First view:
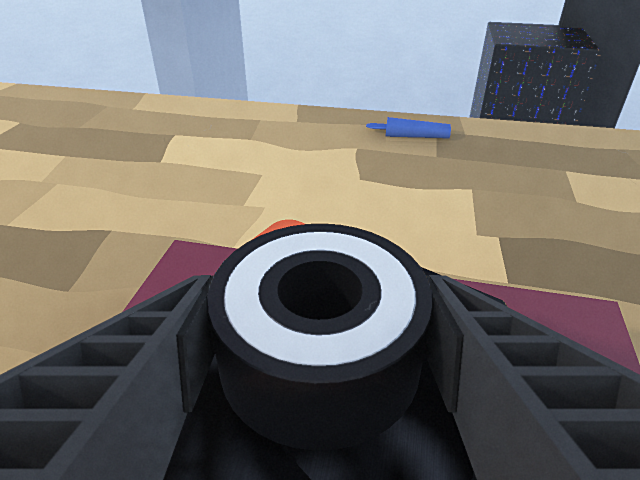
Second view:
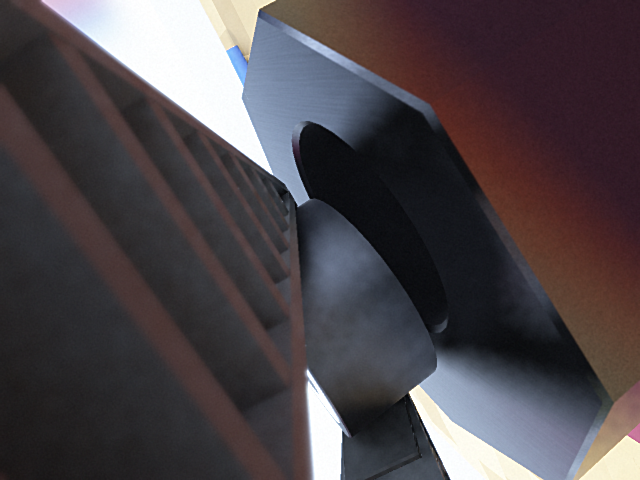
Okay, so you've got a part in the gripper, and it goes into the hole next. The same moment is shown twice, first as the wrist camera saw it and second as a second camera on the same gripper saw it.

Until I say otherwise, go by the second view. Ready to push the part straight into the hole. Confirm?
No. Shift the part 10.0 mm toward the top of the picture and 13.9 mm toward the viewer. Then slide it straight in.
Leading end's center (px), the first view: x=319, y=356
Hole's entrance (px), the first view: x=383, y=399
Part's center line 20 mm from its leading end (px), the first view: x=319, y=295
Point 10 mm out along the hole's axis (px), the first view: x=386, y=371
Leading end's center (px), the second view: x=365, y=286
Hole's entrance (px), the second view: x=362, y=231
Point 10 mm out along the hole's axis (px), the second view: x=321, y=259
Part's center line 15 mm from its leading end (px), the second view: x=311, y=325
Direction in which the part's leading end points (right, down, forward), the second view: [0.81, -0.55, 0.21]
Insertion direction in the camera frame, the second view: [0.81, -0.55, 0.21]
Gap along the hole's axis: 2.7 mm
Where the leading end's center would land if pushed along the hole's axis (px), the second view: x=374, y=280
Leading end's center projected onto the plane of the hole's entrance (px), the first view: x=319, y=364
